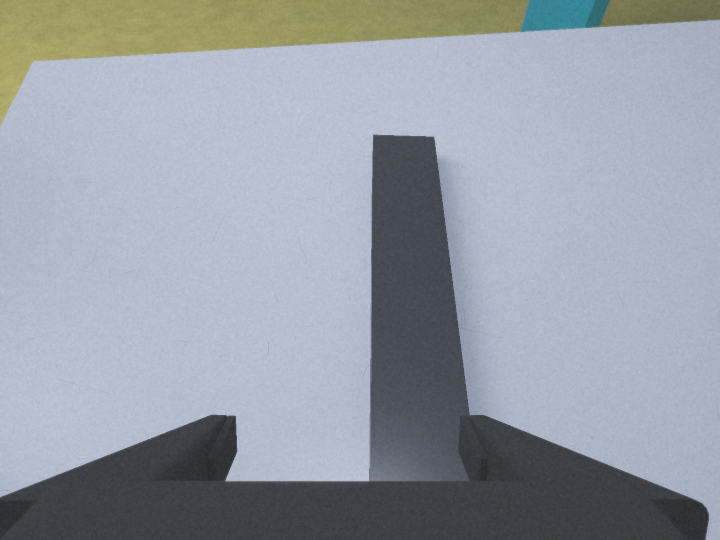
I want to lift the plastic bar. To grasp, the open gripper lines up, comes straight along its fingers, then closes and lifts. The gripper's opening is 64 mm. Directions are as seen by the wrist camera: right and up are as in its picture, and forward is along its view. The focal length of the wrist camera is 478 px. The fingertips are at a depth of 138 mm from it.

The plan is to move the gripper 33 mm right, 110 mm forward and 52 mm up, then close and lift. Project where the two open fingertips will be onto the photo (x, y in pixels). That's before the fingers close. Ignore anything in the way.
(354, 260) and (477, 262)

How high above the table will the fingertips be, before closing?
12 mm

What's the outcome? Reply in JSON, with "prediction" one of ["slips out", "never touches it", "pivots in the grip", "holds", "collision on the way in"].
{"prediction": "holds"}

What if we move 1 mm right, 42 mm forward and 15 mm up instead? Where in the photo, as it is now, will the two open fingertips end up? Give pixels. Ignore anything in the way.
(268, 355) and (439, 356)

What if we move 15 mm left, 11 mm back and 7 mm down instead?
(169, 474) and (412, 473)

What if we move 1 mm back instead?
(235, 434) and (459, 435)
